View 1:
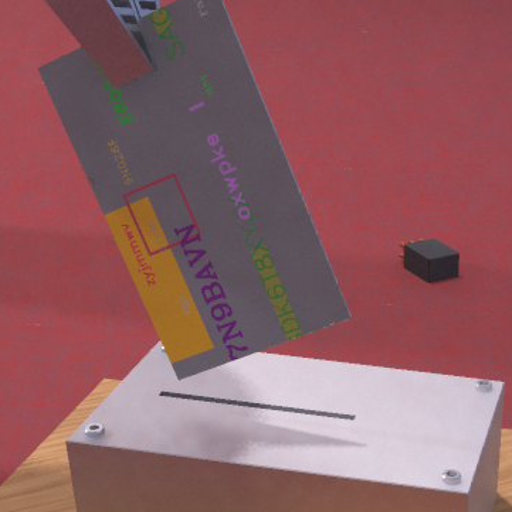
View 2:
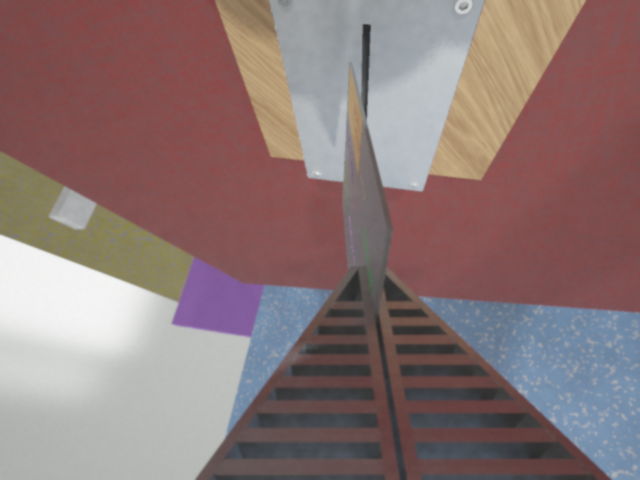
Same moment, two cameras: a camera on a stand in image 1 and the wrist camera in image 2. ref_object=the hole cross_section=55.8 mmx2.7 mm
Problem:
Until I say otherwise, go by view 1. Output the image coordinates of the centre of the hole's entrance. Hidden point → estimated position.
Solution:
x=256, y=405
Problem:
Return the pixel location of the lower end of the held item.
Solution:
x=263, y=350
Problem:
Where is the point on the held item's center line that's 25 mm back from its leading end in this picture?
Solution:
x=224, y=260
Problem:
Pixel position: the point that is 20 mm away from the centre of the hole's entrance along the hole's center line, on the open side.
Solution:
x=252, y=339
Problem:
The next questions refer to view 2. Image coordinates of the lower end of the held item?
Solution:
x=346, y=140
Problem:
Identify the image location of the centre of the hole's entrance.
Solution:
x=364, y=93
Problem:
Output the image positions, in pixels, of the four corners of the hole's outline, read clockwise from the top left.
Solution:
x=362, y=23, x=371, y=24, x=366, y=140, x=360, y=140
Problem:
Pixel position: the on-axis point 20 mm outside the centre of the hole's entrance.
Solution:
x=356, y=135
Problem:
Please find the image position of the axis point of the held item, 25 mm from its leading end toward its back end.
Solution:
x=350, y=174
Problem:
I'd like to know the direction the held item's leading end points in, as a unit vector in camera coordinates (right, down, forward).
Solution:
[0.00, -0.65, 0.76]
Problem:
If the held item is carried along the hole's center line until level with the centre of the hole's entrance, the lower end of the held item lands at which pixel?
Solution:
x=354, y=100
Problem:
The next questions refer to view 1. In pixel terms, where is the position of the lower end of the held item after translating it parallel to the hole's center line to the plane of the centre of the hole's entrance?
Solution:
x=266, y=413
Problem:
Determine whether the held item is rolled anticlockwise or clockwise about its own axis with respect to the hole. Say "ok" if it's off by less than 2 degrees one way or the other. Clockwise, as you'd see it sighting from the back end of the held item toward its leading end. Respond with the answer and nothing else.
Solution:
clockwise
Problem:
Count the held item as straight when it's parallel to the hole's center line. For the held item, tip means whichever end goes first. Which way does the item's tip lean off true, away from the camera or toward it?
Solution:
Toward
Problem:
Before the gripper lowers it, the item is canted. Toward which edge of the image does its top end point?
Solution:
Left
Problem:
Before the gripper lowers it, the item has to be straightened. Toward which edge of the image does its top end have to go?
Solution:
Right
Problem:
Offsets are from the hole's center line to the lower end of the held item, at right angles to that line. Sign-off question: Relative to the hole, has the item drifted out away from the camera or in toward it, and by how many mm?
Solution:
In toward the camera, 5.0 mm
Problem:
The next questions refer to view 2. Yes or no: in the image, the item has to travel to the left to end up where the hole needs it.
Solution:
No
